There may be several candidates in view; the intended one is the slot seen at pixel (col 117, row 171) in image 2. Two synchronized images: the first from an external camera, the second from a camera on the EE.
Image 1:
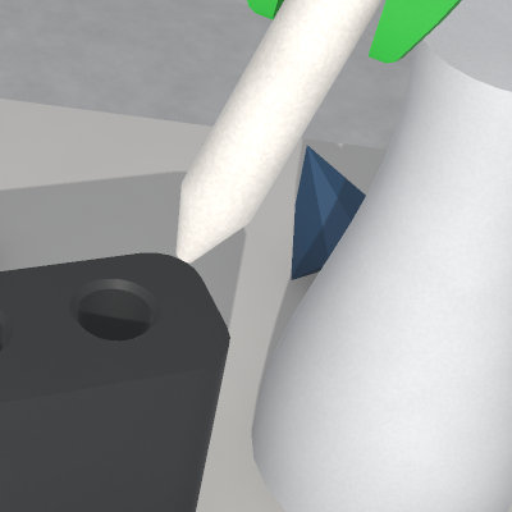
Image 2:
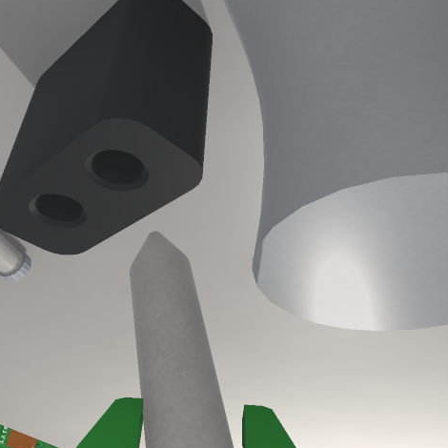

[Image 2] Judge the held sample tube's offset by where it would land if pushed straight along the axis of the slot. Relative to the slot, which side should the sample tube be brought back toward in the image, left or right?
Left
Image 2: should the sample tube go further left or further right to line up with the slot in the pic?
further left
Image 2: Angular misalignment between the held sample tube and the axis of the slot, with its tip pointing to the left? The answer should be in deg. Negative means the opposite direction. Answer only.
9
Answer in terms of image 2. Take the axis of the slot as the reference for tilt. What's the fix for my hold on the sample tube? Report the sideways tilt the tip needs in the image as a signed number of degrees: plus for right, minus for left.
9°
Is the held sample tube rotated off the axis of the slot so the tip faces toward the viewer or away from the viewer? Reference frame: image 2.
away
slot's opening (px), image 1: [115, 309]
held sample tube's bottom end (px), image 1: [184, 256]
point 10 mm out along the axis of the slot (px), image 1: [120, 269]
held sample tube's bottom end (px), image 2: [154, 236]
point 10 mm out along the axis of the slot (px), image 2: [110, 201]
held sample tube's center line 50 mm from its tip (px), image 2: [185, 422]
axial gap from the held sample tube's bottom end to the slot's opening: 19.4 mm
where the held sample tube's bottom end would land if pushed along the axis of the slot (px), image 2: [163, 175]
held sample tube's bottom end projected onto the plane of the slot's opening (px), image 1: [171, 335]
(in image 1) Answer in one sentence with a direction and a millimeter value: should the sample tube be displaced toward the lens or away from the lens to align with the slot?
It should be displaced 5.2 mm away from the lens.
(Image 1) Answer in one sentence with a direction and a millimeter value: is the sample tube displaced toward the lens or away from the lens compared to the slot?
It is displaced 5.2 mm toward the lens.
